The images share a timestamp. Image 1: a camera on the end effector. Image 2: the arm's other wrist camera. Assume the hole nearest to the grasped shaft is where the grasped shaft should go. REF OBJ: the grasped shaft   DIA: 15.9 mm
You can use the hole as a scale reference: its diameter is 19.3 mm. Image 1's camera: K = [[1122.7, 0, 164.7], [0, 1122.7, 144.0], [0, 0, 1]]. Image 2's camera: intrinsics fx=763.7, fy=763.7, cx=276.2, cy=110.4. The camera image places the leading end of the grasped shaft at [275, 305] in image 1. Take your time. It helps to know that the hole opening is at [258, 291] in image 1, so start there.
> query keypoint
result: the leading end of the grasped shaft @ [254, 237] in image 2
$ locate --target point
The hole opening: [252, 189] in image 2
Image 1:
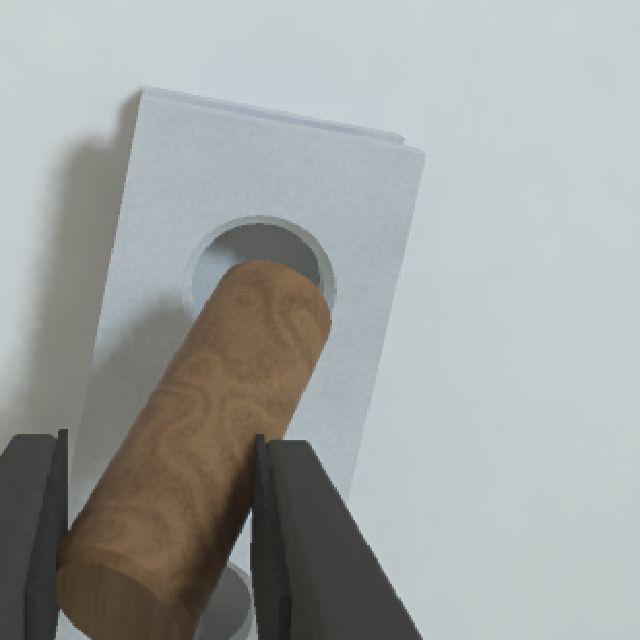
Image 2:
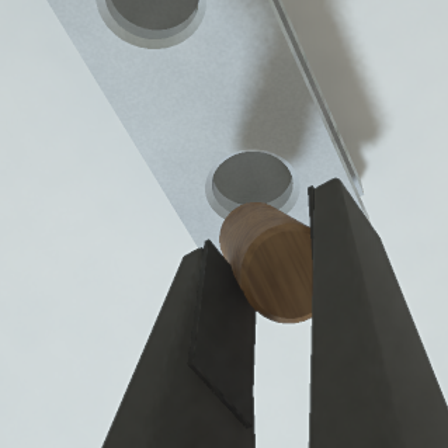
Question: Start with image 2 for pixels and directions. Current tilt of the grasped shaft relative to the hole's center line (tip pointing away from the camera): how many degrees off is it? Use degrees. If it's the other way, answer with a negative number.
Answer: +33
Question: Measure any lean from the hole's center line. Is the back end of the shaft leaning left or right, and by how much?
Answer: Right, 7°
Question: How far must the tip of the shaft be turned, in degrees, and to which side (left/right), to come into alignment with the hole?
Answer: 7 degrees, right
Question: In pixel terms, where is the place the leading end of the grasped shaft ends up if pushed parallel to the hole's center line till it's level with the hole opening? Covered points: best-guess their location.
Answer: [254, 197]
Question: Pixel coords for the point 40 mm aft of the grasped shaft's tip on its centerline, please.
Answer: [282, 265]
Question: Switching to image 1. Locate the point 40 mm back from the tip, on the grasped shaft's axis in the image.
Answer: [151, 542]
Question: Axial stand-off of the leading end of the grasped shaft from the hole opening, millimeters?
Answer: 14.6 mm
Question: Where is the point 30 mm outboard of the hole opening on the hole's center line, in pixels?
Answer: [277, 361]
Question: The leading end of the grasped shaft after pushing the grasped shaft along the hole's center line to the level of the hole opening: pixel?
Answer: [266, 275]
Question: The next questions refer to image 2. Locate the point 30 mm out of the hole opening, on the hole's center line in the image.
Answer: [253, 277]
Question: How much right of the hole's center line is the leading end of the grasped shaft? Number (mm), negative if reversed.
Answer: +0.3
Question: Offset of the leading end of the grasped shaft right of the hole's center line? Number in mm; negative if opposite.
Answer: +0.3
